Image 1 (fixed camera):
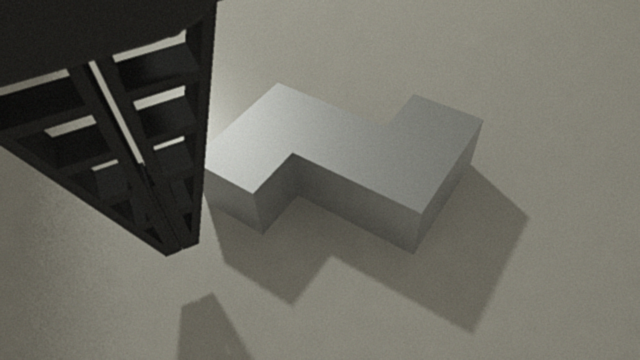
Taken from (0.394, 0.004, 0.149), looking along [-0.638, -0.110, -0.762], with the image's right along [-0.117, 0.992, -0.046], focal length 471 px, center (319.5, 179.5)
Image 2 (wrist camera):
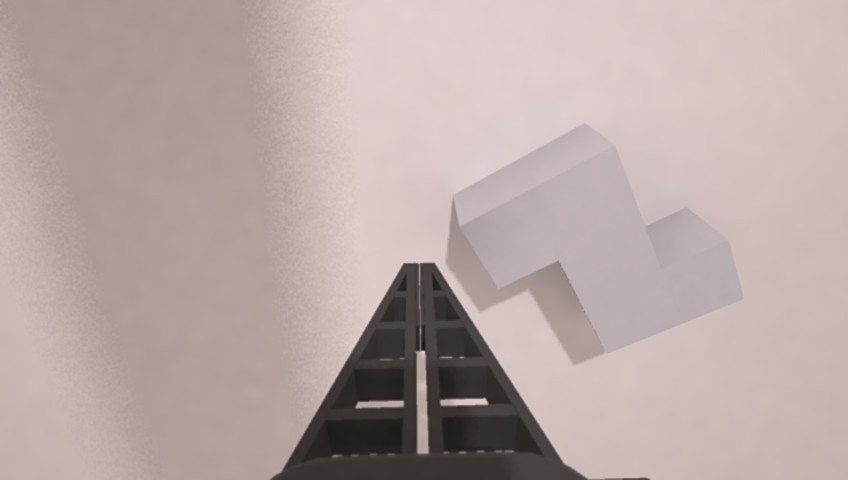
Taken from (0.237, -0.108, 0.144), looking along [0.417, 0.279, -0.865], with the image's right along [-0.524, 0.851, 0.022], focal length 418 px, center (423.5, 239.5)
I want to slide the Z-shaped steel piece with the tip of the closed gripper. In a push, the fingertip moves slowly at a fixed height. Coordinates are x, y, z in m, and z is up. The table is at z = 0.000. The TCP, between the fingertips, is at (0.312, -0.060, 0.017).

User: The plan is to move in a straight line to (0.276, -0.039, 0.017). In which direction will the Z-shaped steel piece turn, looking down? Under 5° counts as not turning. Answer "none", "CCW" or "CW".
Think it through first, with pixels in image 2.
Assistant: The push goes from (419, 275) to (524, 227).
In image 2, it goes mostly right.
The center of mass is at (596, 246). Projected to the push's height, it's at (600, 251).
The push's line passes above the center of mass.
Pushing right, above the center of mass, turns it clockwise.
Answer: CW
